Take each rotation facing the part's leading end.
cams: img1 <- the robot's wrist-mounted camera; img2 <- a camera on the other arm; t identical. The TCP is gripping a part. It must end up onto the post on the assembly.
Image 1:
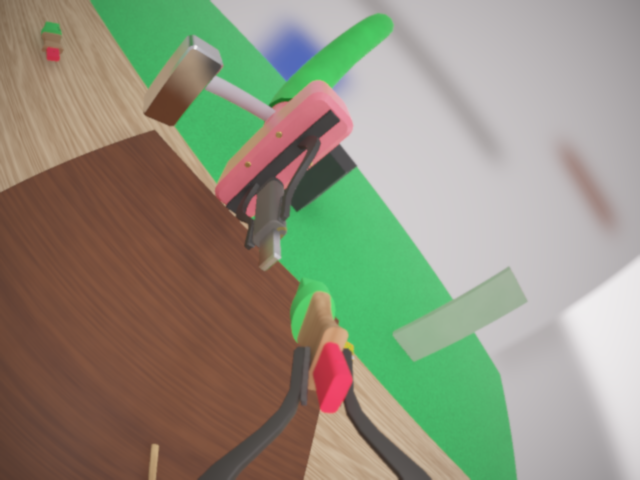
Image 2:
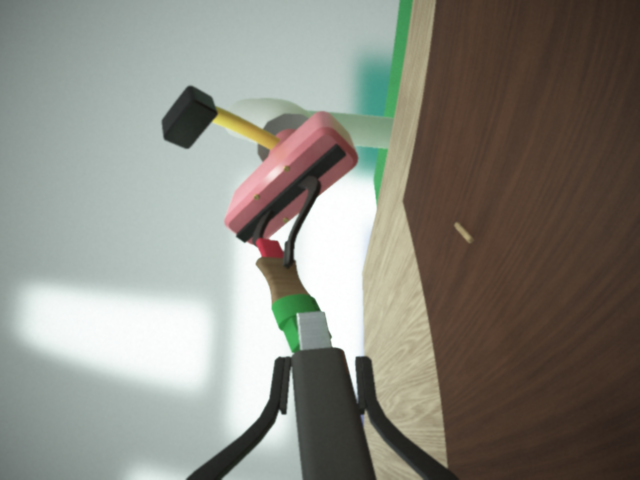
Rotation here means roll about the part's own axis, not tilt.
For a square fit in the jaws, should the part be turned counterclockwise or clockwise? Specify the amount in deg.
clockwise, 18°

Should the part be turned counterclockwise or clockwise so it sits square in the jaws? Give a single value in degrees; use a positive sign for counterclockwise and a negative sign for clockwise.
-18
